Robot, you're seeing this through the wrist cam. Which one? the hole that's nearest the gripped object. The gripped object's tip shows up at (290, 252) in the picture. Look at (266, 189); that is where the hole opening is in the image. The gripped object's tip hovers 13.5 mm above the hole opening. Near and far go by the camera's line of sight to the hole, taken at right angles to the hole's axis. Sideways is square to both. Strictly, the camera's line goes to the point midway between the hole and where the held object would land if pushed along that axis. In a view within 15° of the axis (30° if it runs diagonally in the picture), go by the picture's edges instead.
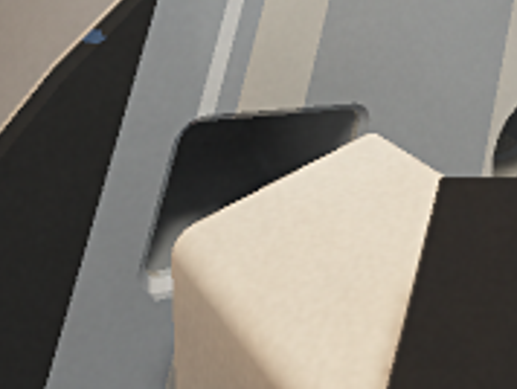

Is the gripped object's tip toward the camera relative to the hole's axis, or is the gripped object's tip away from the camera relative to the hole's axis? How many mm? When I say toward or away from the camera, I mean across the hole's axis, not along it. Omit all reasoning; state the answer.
Toward, 2 mm
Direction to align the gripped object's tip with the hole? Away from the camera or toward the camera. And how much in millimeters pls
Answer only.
Away, 2 mm
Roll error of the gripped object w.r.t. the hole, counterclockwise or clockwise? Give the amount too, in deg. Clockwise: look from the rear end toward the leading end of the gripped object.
Counterclockwise, 18 degrees
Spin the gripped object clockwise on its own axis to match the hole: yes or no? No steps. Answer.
Yes
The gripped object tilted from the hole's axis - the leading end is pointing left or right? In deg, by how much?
Left, 4 degrees
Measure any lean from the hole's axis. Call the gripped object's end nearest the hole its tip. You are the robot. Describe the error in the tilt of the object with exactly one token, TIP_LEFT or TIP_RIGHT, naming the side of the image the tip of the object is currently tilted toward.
TIP_LEFT
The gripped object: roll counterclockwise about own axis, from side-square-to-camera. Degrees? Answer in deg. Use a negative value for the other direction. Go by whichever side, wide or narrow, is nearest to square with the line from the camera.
-34
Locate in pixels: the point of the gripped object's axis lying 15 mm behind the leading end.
(368, 327)
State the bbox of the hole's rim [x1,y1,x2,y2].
[142, 110, 366, 287]
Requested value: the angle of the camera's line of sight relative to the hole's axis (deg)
37 degrees
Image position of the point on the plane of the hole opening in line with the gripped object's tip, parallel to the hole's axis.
(242, 193)
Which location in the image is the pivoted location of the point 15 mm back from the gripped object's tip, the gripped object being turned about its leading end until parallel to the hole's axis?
(360, 337)
